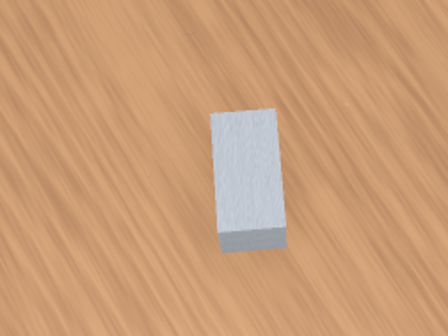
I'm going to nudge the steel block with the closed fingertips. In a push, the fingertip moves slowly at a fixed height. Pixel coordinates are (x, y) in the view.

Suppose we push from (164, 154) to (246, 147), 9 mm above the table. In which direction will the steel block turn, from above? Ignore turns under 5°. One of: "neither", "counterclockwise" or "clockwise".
clockwise

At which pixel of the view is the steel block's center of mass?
(248, 180)

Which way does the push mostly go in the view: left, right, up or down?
right
